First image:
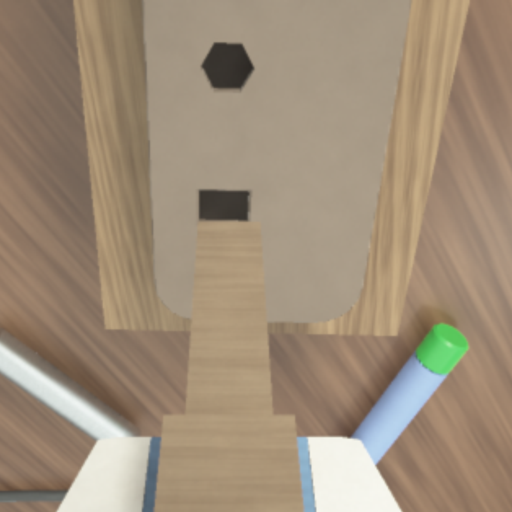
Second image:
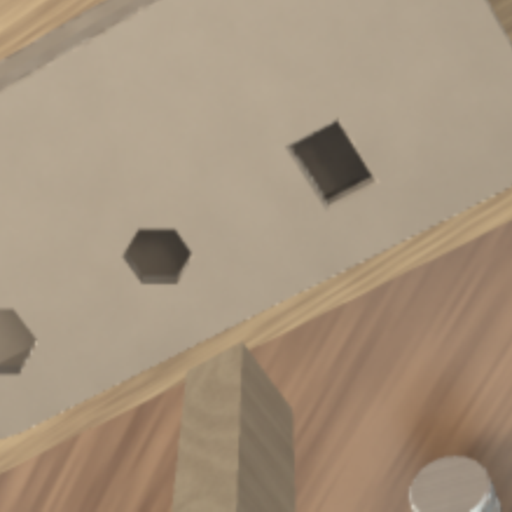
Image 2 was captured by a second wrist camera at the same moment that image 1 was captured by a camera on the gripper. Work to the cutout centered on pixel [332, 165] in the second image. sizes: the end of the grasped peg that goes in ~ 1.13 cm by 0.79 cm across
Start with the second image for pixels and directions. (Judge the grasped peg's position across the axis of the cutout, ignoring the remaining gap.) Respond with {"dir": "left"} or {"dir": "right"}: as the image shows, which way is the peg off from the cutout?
{"dir": "left"}

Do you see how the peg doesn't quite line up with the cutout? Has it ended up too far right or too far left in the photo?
It's ended up too far left.

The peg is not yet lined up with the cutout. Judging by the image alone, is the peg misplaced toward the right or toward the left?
Toward the left

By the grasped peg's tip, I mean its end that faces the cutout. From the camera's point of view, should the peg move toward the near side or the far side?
Toward the near side.

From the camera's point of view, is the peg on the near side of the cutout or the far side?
The far side.

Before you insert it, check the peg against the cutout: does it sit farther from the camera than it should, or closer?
Farther
